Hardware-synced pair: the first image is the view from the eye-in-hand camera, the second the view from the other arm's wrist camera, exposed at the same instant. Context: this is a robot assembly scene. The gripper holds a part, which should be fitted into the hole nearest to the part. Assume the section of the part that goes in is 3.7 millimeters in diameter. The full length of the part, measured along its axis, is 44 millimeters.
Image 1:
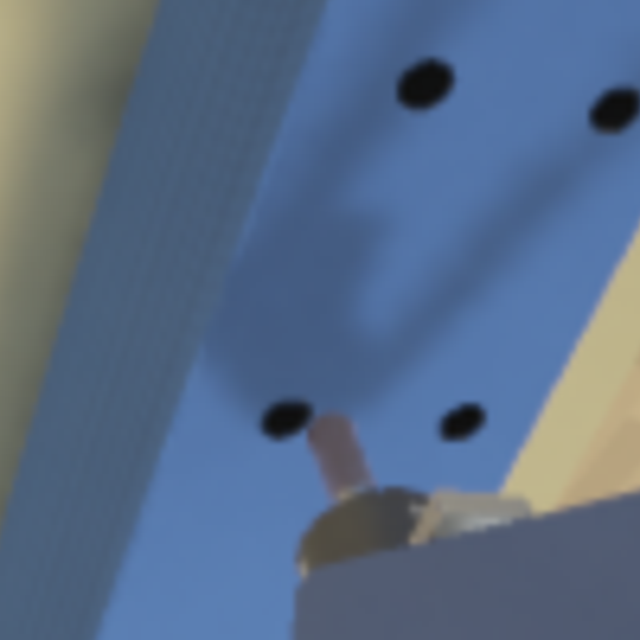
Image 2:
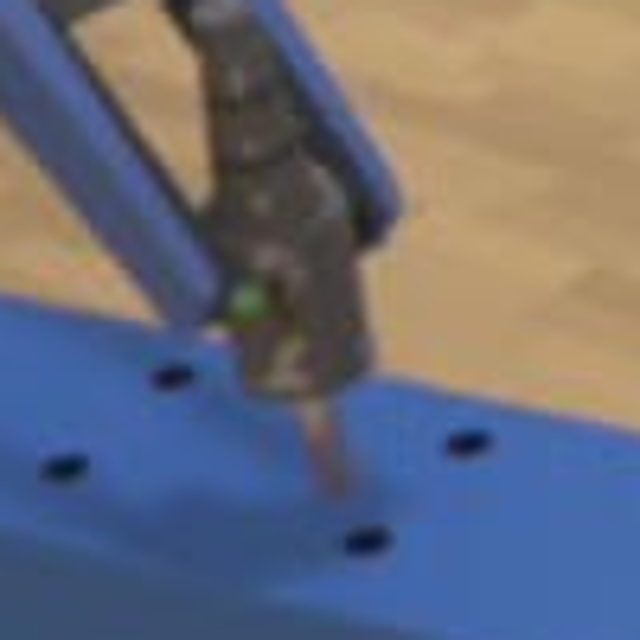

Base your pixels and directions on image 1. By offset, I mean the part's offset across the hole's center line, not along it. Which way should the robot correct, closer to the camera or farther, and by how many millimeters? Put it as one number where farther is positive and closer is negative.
+1.7 mm

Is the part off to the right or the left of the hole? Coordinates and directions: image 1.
It's off to the right.

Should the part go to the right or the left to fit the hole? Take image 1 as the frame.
It should go to the left.

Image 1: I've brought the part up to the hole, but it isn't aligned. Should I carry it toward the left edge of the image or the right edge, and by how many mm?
The left edge, 2.6 mm

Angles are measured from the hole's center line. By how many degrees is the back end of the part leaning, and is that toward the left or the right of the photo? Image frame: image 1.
4°, toward the left.

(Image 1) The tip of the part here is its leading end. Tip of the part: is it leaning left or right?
Right.
